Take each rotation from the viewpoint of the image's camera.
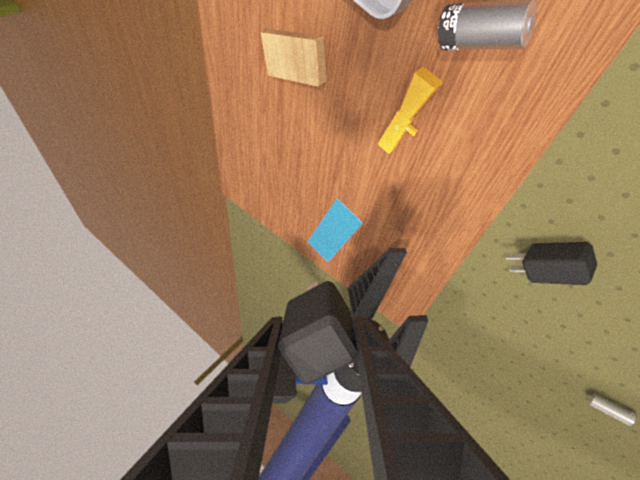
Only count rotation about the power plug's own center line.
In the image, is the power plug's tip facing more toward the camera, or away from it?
away
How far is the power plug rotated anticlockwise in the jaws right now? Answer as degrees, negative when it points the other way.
29.8
